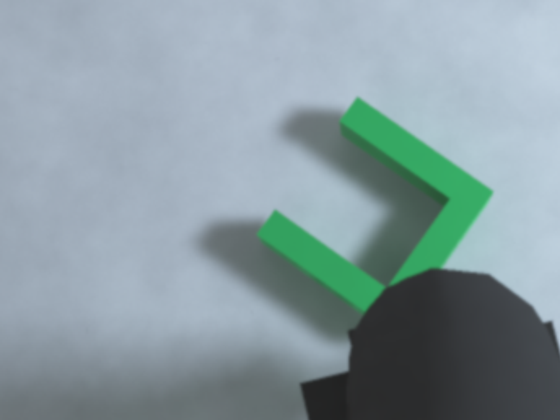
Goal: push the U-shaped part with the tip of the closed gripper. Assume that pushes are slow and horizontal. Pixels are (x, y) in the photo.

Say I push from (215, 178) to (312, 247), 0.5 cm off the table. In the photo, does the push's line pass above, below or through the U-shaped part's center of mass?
Below it

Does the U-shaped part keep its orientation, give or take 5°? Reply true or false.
false
